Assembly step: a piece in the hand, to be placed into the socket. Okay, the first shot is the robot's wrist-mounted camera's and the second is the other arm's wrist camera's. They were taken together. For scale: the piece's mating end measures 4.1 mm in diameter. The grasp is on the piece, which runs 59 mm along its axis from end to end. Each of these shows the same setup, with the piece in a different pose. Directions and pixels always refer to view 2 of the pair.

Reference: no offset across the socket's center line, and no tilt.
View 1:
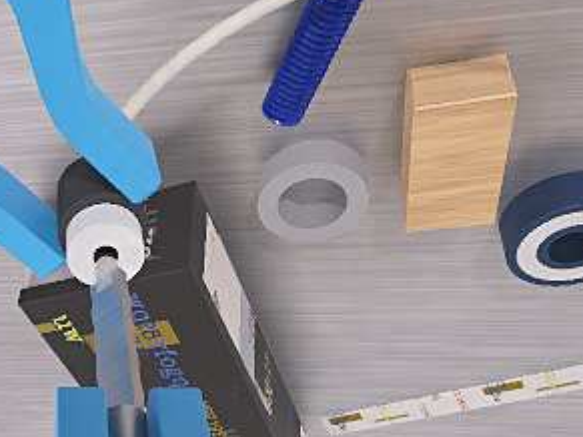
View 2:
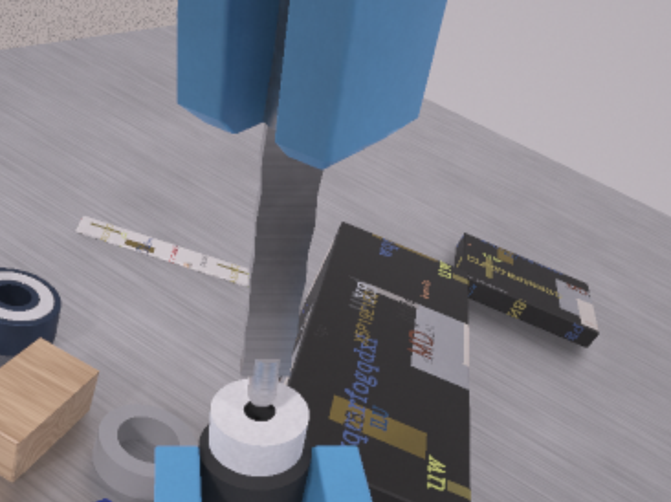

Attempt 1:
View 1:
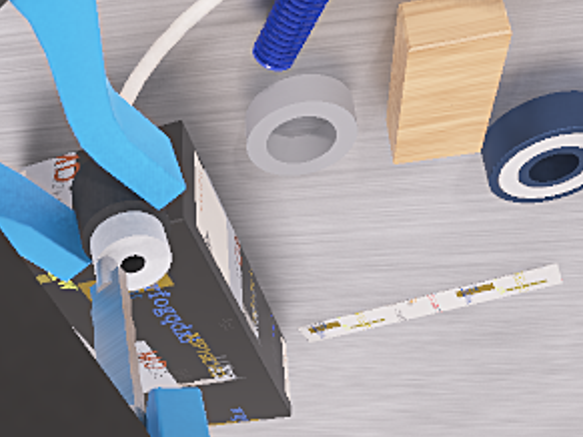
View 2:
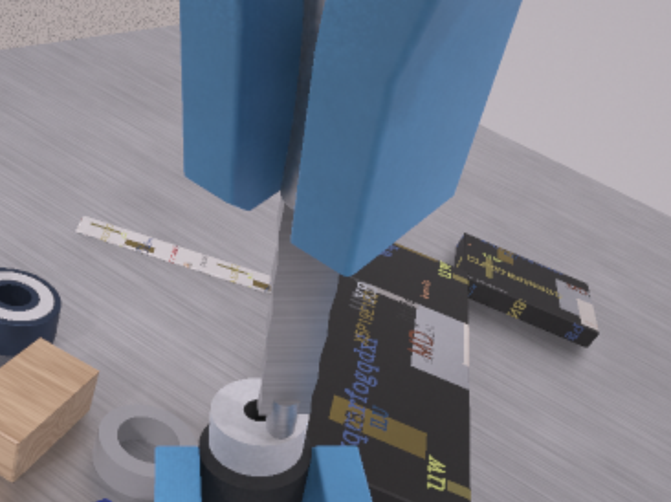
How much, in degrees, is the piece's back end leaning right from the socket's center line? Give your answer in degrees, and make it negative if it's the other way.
0

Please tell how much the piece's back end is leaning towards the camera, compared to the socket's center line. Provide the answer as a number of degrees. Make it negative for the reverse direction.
+11

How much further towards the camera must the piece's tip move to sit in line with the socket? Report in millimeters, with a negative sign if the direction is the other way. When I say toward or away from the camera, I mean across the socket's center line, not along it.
-5

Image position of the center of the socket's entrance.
(259, 410)

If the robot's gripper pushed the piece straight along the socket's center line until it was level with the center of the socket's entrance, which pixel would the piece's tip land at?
(278, 436)

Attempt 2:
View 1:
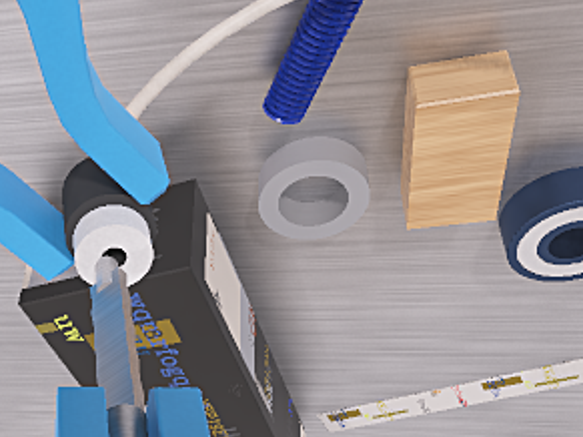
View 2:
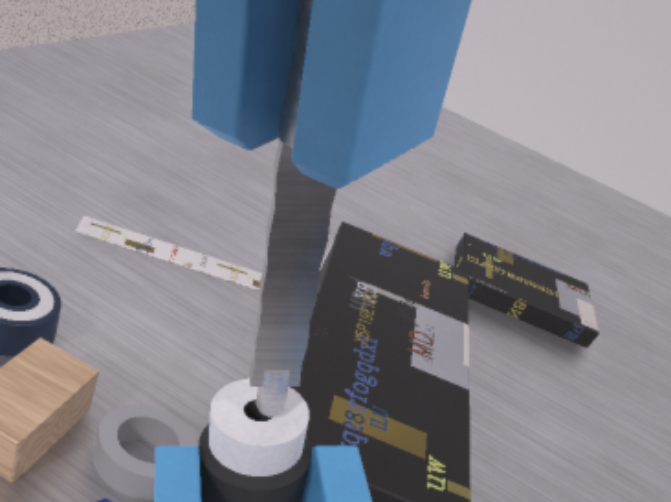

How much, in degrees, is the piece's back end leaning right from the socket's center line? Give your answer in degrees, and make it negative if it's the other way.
+1

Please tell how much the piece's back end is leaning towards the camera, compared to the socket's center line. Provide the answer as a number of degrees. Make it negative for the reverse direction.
+1

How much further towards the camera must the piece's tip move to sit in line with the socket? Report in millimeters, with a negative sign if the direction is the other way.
0

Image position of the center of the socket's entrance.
(259, 410)

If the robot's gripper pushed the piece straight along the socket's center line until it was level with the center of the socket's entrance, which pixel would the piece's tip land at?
(268, 413)

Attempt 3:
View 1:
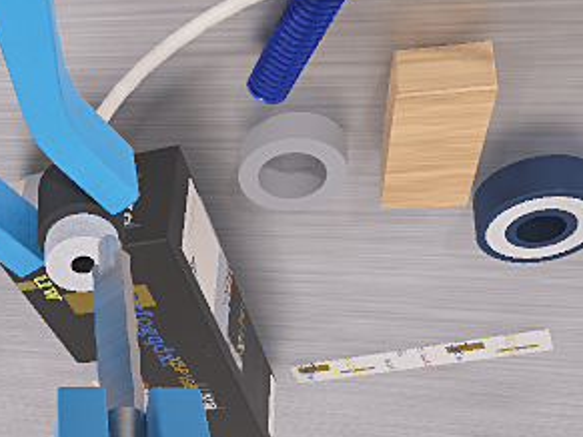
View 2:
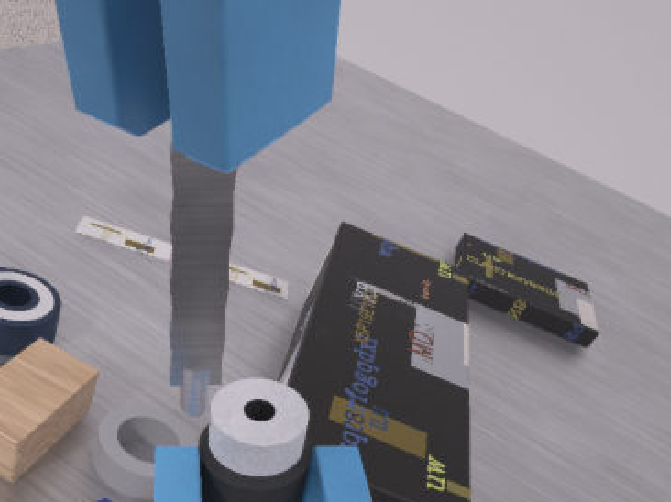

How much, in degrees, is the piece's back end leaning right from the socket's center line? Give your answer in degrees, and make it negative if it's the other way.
0

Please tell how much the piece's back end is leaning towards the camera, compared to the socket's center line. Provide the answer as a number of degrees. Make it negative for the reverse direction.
0

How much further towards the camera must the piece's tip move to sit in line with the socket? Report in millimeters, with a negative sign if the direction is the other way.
-6

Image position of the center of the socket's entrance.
(259, 410)

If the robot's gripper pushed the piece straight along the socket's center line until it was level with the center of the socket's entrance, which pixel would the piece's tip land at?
(193, 432)

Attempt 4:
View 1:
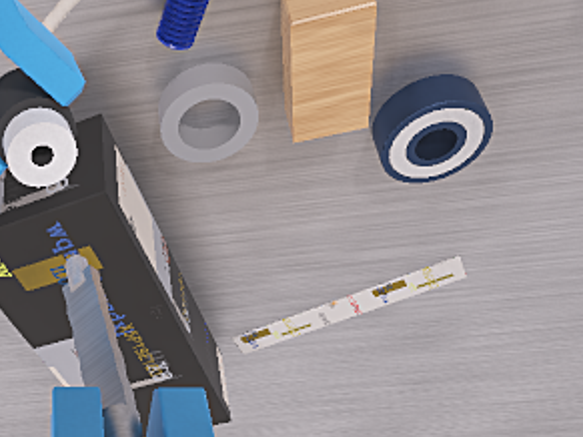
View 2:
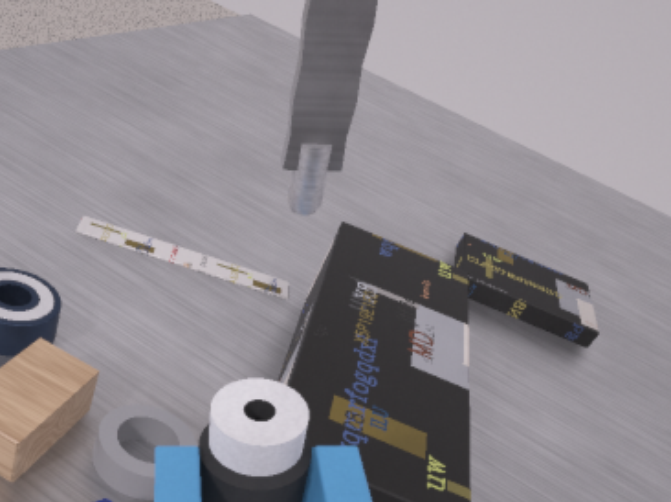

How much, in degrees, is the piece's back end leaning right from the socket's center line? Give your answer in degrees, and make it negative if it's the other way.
+2

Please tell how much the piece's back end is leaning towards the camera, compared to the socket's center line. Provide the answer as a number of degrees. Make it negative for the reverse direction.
+1

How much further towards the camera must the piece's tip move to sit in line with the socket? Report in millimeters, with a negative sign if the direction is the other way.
+5

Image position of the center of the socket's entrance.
(259, 410)

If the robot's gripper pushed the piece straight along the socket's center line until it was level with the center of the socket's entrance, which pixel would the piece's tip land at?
(276, 387)
